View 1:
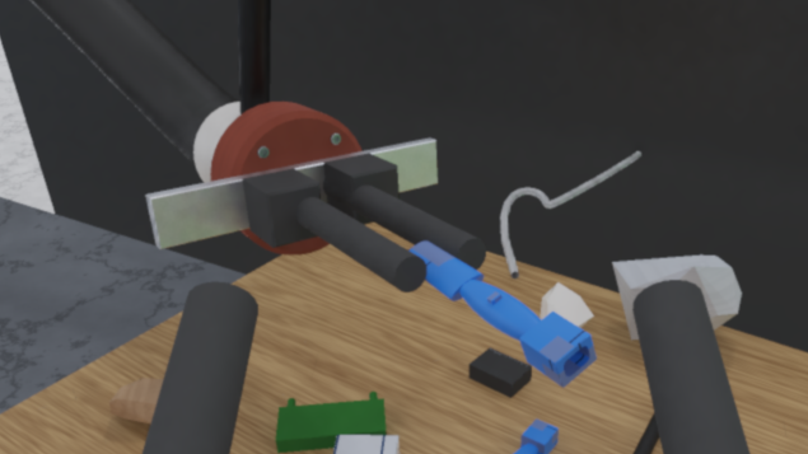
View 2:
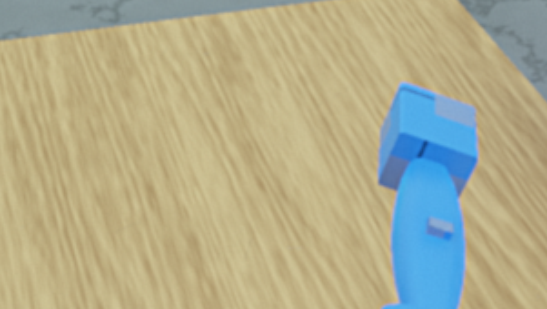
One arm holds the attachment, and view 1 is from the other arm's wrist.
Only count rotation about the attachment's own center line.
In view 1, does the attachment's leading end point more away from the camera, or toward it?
Toward
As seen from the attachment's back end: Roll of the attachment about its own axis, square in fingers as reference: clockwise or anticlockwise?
Clockwise
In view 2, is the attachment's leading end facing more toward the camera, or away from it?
Away
